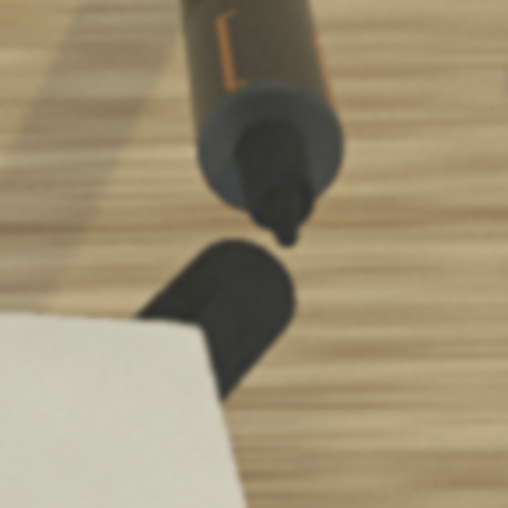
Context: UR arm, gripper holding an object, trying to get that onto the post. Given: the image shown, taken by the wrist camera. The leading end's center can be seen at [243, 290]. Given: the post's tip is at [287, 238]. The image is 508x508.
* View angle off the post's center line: 28 degrees
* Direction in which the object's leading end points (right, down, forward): [0.43, -0.35, 0.83]
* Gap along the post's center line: 0.0111 m
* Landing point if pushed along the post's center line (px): [235, 233]
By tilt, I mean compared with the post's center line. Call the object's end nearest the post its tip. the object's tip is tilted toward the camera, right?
no
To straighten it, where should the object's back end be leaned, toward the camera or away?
It should be leaned away from the camera.
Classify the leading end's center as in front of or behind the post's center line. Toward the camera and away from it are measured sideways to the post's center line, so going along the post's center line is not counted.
In front
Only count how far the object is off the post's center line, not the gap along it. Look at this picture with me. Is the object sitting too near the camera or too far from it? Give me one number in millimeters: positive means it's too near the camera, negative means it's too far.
+1.3 mm
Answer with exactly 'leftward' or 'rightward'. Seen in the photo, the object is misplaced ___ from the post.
leftward
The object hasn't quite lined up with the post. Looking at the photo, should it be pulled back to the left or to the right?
It should be pulled back to the right.
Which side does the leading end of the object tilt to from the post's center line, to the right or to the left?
Right
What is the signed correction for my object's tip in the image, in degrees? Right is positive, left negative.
-24°
